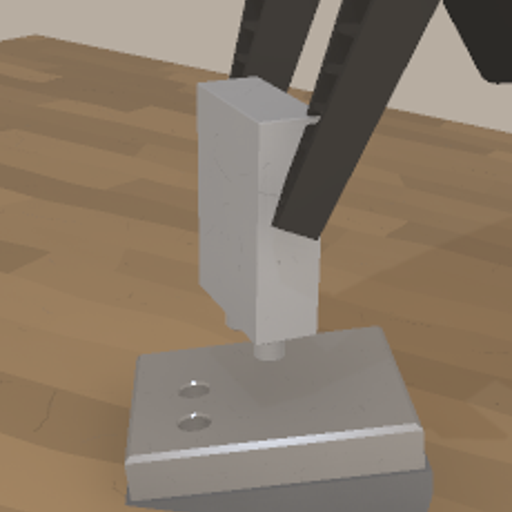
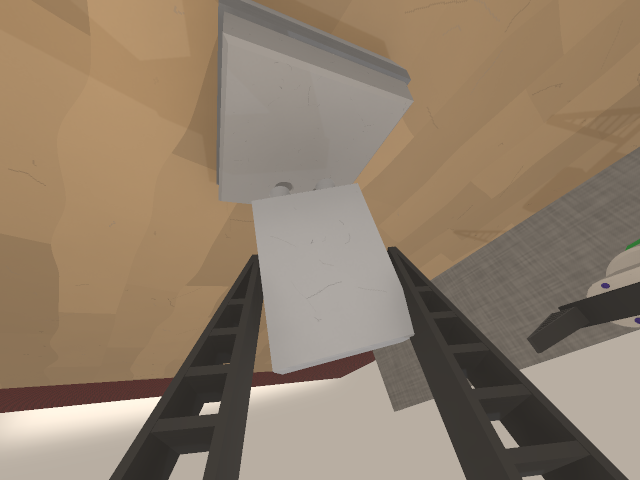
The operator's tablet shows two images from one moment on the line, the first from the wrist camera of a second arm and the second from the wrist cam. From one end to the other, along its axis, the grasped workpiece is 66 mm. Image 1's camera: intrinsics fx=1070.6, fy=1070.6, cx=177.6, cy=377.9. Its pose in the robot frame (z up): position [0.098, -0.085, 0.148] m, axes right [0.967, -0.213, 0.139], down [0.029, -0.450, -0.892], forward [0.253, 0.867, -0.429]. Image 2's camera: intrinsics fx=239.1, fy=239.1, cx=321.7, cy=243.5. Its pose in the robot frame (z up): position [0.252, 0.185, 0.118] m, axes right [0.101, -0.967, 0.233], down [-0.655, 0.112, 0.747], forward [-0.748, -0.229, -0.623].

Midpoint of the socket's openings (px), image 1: [194, 405]
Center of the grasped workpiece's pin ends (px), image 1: [254, 340]
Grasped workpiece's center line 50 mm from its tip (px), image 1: [257, 160]
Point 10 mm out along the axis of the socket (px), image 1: [189, 372]
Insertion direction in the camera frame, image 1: [0.14, 0.89, 0.43]
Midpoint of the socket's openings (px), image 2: [302, 190]
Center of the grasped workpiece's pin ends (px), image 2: [302, 188]
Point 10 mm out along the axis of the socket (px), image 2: [304, 206]
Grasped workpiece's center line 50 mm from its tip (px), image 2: [333, 302]
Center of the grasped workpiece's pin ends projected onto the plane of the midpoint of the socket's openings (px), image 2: [299, 163]
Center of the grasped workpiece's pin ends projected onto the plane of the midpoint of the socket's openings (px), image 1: [260, 385]
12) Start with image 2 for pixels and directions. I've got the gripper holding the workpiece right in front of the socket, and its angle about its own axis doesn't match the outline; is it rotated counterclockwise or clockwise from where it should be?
It's rotated 20° counterclockwise from where it should be.
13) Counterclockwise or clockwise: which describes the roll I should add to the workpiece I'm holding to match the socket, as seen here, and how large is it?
Clockwise, 20°.
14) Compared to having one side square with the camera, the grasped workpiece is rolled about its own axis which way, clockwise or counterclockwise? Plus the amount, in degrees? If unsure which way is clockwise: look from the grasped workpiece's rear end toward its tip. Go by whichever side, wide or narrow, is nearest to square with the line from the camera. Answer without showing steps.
Clockwise, 8°
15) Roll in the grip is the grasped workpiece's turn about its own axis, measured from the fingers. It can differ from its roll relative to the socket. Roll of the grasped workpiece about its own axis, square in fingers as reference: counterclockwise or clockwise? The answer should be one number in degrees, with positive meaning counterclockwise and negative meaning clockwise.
1
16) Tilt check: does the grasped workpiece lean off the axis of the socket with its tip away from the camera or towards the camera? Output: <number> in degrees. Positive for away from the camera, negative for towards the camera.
5
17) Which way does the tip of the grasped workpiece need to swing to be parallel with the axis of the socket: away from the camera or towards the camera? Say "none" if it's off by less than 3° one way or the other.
Towards
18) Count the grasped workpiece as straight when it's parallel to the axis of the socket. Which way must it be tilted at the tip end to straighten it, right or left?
right
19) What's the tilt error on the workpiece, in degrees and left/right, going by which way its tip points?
6° left
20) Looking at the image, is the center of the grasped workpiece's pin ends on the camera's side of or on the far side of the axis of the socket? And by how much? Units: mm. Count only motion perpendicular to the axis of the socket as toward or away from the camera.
Camera's side, 19.8 mm
